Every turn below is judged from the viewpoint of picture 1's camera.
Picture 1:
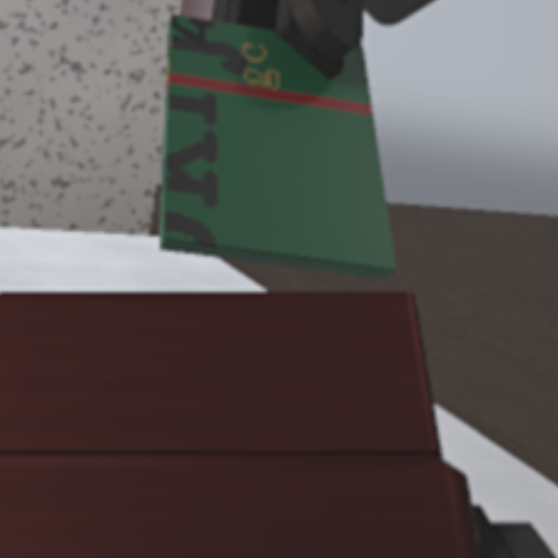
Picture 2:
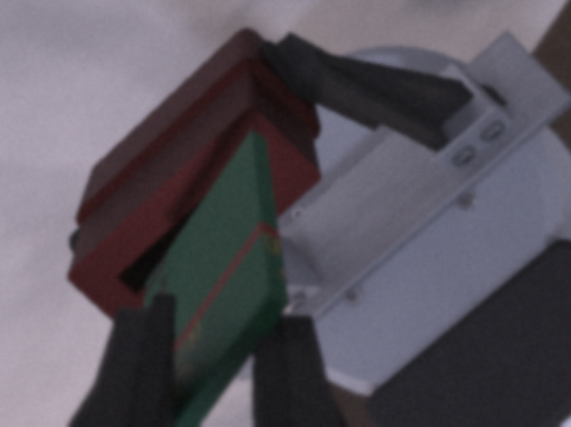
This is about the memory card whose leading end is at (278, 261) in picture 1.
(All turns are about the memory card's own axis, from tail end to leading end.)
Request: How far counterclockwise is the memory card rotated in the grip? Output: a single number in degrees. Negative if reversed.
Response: 30.6
